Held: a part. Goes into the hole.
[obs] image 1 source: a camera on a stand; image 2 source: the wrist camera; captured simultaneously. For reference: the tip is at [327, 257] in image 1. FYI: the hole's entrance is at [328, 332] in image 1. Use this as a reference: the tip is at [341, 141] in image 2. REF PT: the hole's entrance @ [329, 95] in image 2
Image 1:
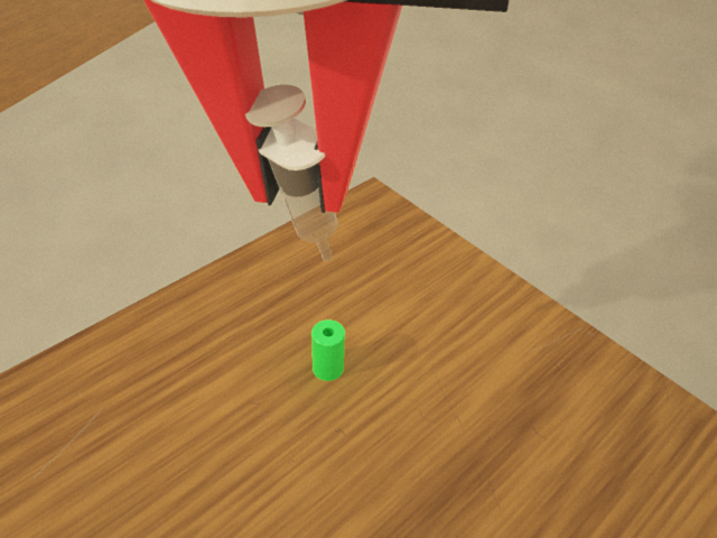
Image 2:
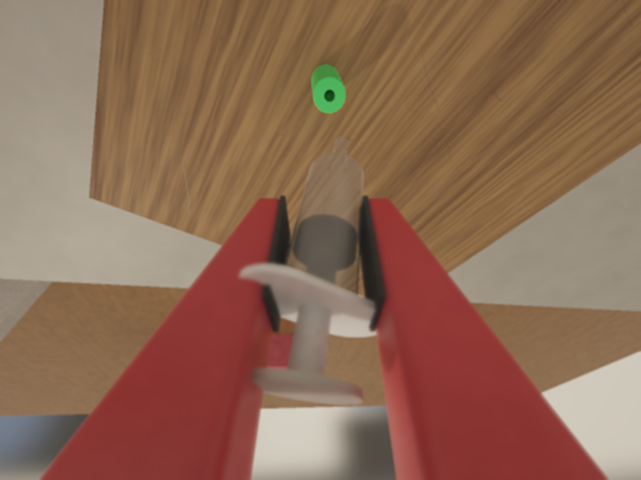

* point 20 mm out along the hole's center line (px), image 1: [328, 304]
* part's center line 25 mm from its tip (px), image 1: [313, 217]
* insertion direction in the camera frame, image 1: [-0.04, 0.70, 0.71]
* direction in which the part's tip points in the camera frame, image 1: [0.18, 0.63, 0.76]
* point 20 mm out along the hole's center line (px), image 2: [333, 108]
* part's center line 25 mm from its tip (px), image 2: [334, 187]
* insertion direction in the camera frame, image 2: [-0.07, -0.70, 0.72]
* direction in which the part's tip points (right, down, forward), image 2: [0.13, -0.78, 0.61]
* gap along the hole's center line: 51.8 mm
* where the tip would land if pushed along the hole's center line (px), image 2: [329, 99]
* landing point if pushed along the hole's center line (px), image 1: [327, 334]
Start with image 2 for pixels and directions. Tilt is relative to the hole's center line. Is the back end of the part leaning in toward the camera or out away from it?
away
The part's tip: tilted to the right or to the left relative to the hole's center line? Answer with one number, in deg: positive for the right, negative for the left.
13
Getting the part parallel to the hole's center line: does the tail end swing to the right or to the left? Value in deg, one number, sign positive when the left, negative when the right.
-13
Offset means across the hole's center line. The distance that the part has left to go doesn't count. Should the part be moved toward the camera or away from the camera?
toward the camera
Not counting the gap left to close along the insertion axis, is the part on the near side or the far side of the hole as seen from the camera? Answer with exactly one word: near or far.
far
